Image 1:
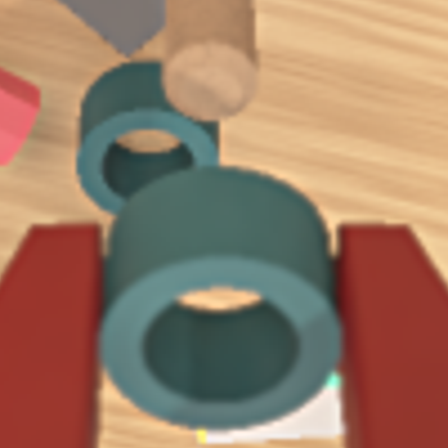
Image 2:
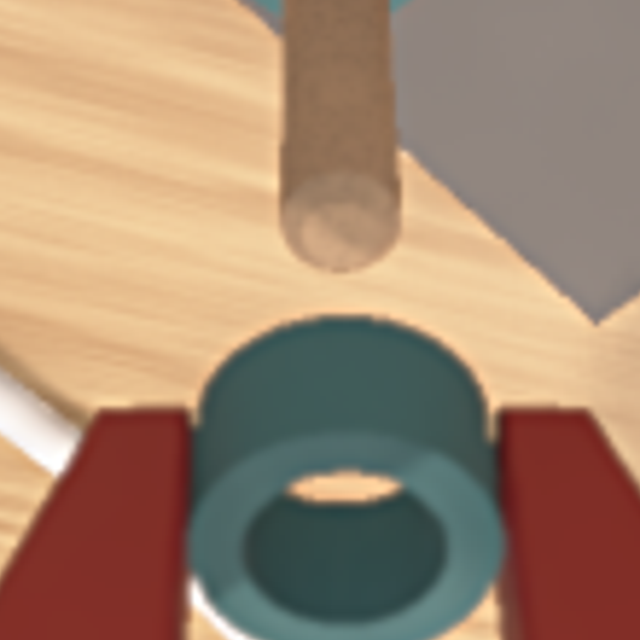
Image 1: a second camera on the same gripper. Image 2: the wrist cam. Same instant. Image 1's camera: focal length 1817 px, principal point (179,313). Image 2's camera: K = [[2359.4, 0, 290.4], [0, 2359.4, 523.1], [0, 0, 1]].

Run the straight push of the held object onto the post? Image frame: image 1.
Yes. It's lined up and straight, so slide it straight on.
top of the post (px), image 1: (211,92)
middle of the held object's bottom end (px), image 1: (218,253)
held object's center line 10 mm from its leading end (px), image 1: (220,331)
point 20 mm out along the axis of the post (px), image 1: (214,225)
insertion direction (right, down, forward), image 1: [0.00, -0.68, 0.73]
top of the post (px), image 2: (341,235)
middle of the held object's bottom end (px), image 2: (342,429)
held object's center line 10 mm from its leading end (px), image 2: (344,530)
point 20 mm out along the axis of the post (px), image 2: (346,408)
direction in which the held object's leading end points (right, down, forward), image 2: [0.00, -0.68, 0.73]
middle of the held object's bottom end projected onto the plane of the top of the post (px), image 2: (337,228)
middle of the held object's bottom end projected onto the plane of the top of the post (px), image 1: (214,98)
